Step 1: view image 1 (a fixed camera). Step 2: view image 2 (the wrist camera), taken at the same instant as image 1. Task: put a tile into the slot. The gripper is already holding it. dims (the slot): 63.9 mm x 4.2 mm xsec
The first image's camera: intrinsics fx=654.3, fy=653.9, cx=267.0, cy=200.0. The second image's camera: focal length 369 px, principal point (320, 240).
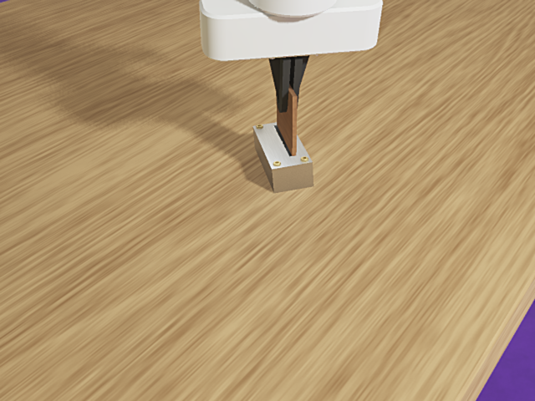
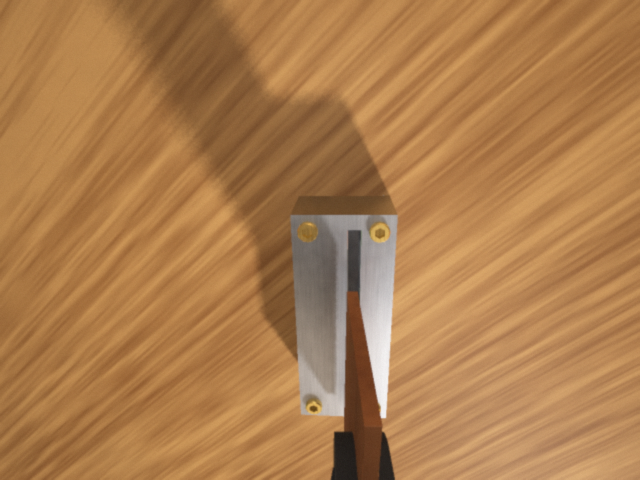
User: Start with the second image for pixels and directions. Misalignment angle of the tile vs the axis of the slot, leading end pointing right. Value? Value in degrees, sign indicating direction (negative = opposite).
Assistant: -3.8
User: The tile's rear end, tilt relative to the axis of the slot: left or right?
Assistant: right
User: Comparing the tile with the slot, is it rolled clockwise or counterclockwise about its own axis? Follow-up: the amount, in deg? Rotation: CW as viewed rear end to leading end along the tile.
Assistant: 0.7 degrees clockwise
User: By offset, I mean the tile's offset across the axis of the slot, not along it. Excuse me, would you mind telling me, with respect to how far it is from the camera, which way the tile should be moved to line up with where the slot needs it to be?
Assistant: Nearer the camera
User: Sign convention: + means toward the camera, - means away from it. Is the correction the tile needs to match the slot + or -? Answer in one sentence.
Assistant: The correction is +.
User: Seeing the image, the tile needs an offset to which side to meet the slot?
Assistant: The right
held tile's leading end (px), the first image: (286, 139)
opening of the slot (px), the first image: (283, 139)
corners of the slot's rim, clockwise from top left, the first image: (273, 125), (278, 124), (294, 155), (289, 156)
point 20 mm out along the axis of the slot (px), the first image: (282, 119)
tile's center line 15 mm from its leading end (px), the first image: (286, 123)
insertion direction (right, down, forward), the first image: [0.08, 0.85, 0.53]
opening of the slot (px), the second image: (353, 315)
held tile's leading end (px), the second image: (349, 369)
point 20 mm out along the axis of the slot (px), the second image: (354, 351)
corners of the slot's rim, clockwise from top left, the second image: (347, 230), (360, 230), (357, 385), (346, 385)
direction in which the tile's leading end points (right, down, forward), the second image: [0.00, -0.37, 0.93]
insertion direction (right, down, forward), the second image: [0.07, -0.37, 0.93]
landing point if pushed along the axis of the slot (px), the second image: (349, 353)
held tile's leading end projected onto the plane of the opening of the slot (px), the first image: (286, 148)
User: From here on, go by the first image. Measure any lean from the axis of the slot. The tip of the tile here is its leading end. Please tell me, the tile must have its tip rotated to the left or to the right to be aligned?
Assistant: To the right.
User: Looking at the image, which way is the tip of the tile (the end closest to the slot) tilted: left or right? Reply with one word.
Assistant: left
